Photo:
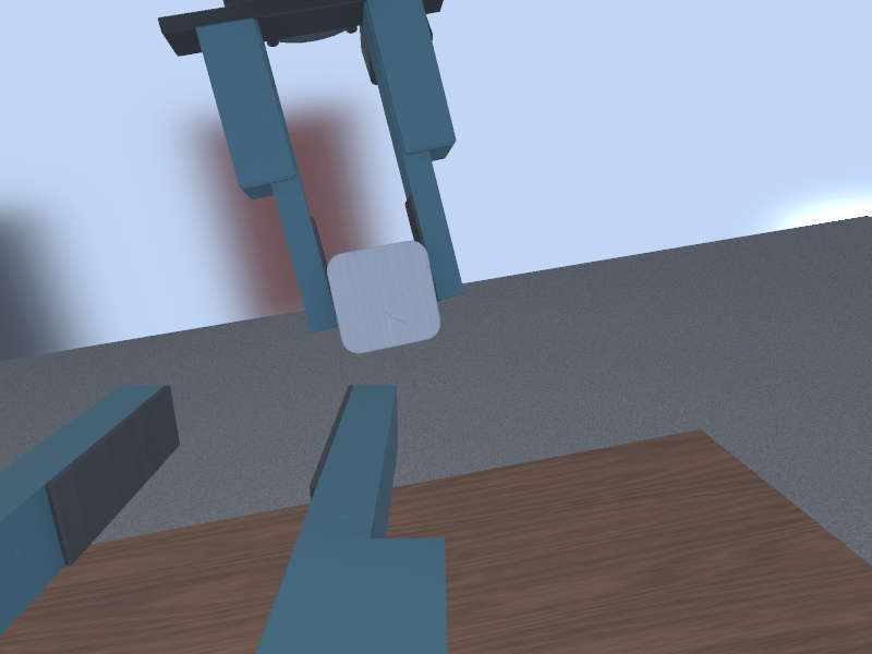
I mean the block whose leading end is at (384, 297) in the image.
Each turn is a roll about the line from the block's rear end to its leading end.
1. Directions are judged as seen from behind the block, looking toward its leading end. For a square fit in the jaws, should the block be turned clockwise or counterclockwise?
Clockwise
